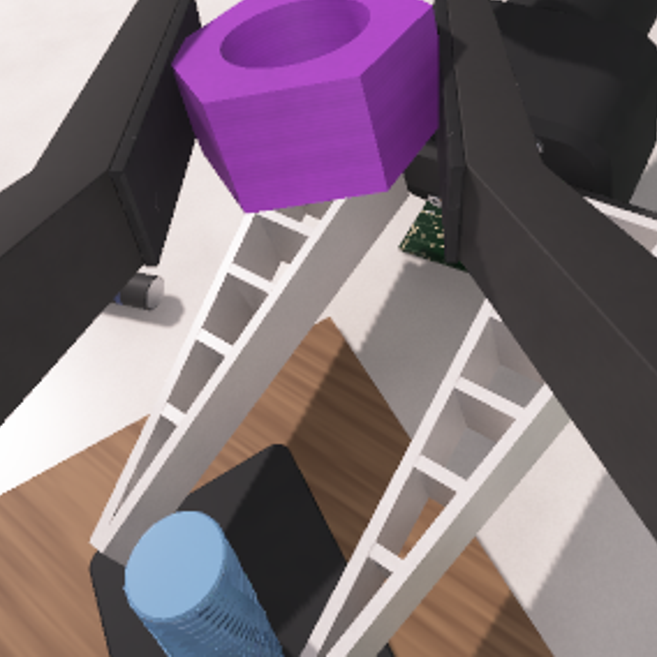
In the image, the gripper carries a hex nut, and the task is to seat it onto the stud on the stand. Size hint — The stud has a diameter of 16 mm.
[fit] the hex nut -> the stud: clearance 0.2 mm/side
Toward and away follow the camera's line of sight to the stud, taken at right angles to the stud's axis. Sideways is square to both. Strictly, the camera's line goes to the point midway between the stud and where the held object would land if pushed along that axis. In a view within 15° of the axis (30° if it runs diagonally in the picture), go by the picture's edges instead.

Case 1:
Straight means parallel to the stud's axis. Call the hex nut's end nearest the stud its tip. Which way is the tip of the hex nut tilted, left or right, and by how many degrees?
Right, 3 degrees
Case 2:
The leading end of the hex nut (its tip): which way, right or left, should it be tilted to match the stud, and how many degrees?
Left, 3°
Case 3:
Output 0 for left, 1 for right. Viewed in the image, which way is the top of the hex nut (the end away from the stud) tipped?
0
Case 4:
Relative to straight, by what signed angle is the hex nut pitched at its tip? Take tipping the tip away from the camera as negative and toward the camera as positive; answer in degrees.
+8°
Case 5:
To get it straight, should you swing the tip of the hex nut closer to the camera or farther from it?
farther
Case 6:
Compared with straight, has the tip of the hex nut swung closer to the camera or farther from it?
closer
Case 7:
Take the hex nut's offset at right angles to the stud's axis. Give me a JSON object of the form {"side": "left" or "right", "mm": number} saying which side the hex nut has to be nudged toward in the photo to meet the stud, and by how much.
{"side": "left", "mm": 36}
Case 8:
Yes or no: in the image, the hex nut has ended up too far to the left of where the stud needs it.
No
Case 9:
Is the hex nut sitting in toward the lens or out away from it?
out
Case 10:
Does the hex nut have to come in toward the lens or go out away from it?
in
